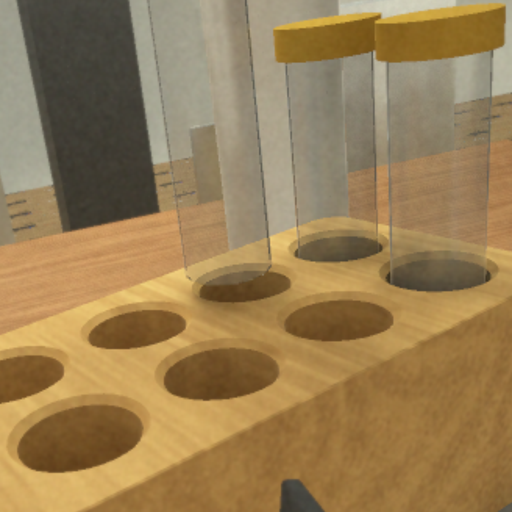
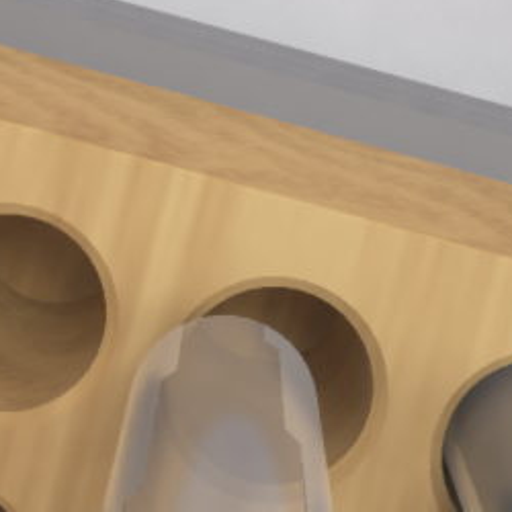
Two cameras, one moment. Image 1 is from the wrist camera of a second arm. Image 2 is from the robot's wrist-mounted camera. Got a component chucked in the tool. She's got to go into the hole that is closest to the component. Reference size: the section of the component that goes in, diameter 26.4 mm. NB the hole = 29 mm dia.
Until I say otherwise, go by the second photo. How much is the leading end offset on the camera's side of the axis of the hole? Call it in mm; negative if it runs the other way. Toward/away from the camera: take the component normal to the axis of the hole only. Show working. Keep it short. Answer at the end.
The second photo: leading end at [223, 407], hole at [274, 390]
The first photo: leading end at [228, 271], hole at [244, 281]
Let g be the gap along the axis, d the offset away from the second photo's camera, and s the offset to the right in the second photo
s ≈ -7.3 mm
In the second photo it looks 1.8 mm out along the axis: 0.33 g + 0.94 d + 0.05 s = 1.8
In the first photo it looks 3.6 mm out along the axis: 0.93 g - 0.22 d + 0.29 s = 3.6
Solving: g = 6.2 mm, d = 0.1 mm
Answer: -0.1
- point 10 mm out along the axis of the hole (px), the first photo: [240, 251]
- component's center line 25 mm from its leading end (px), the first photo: [219, 190]
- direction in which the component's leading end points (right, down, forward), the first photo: [0.15, 0.90, 0.40]
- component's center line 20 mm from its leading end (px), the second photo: [220, 464]
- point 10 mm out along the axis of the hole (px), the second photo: [275, 416]
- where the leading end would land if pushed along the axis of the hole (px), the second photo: [224, 391]
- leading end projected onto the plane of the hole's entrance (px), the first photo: [230, 289]
